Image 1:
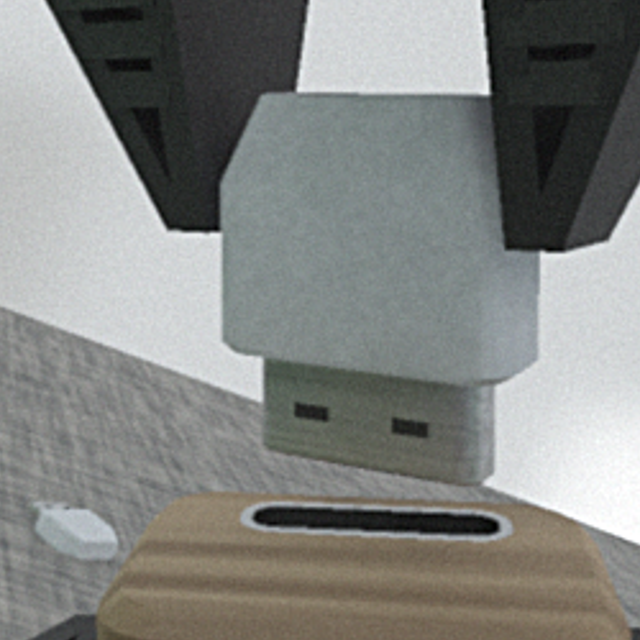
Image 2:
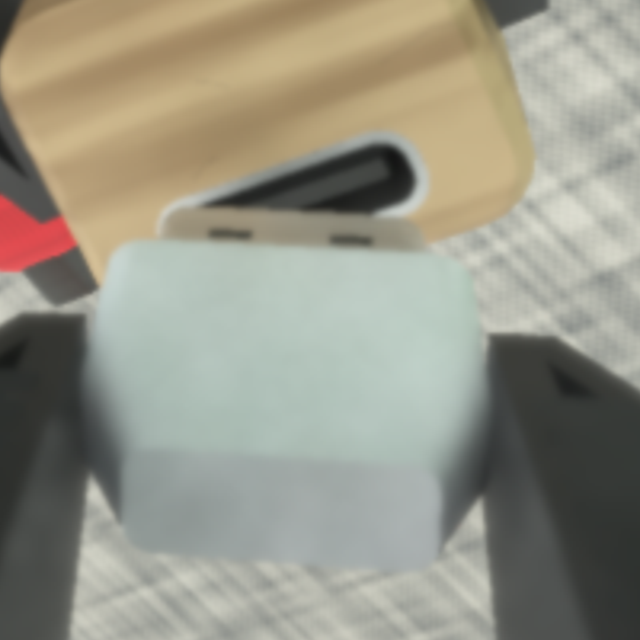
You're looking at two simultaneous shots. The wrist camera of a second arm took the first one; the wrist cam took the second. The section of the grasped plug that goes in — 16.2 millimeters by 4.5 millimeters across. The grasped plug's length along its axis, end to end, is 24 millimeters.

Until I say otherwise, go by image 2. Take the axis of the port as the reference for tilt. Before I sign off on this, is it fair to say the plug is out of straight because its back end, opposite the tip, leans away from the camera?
No

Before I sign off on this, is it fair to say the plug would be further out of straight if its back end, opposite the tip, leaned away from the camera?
No

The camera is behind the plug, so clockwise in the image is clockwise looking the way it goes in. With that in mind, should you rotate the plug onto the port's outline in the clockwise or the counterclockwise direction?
Rotate it in the counterclockwise direction.
